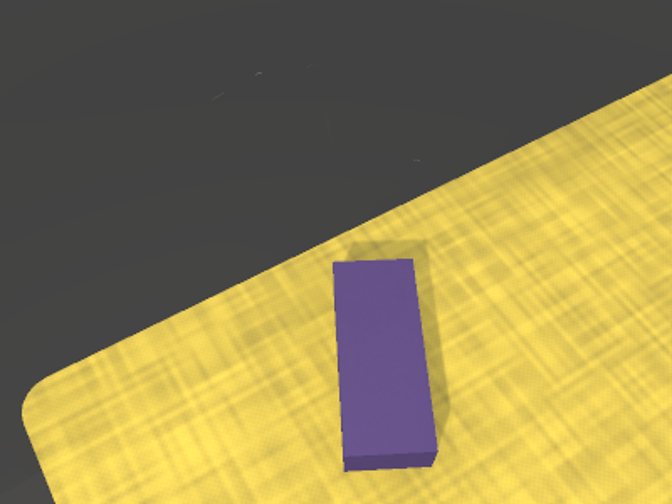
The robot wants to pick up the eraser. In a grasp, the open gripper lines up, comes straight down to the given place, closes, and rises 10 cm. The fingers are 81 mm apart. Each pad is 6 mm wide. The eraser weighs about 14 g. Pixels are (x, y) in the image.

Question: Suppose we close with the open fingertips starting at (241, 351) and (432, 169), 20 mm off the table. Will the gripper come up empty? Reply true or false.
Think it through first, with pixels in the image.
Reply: Way in: clear.
Between the pads: nothing. They close 7 mm short of it.
Answer: true
